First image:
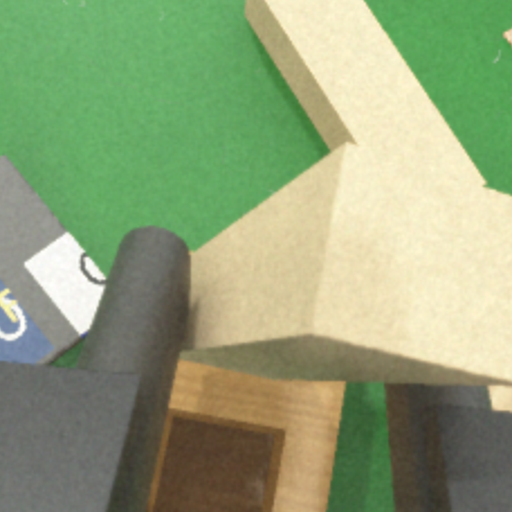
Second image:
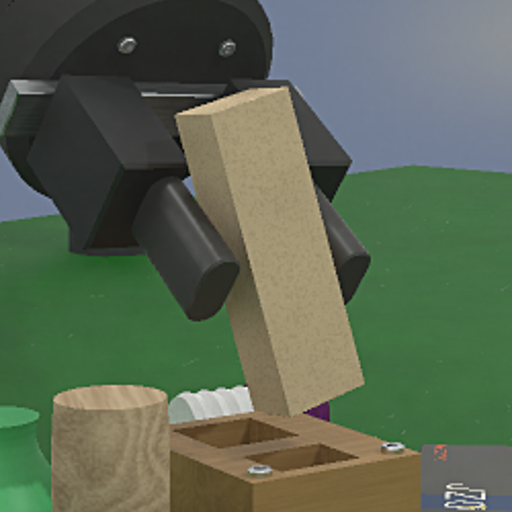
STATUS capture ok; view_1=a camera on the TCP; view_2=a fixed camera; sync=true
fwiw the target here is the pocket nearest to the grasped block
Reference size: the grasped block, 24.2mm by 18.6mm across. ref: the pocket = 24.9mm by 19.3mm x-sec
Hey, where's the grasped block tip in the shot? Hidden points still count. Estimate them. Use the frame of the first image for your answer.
(226, 322)

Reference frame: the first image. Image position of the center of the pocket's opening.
(245, 327)

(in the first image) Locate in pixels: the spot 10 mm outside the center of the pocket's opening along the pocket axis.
(247, 318)

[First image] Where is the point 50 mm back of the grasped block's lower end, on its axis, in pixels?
(318, 298)

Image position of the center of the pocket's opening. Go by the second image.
(301, 457)

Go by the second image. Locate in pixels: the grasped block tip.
(309, 397)

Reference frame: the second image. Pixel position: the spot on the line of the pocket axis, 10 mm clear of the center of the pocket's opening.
(301, 419)

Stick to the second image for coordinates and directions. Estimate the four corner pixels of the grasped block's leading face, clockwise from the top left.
(253, 410), (326, 377), (364, 384), (291, 418)

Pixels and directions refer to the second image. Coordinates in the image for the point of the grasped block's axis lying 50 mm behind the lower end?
(261, 218)

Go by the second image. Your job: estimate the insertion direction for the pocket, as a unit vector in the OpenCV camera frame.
[0.00, 1.00, 0.06]

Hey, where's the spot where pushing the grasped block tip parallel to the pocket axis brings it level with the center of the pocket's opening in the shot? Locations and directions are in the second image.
(309, 453)

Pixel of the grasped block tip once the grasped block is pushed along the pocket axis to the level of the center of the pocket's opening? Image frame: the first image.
(224, 335)

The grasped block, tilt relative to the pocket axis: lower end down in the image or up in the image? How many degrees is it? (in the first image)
up, 7 degrees

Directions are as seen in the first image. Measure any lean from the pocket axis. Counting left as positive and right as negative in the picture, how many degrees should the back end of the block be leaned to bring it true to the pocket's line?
13°

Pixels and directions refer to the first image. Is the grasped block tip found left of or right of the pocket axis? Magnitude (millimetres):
left, 5 mm

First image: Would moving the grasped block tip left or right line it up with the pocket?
right

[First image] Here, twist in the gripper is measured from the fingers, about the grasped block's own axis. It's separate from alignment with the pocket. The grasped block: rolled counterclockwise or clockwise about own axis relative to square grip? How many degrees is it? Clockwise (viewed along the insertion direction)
clockwise, 6 degrees
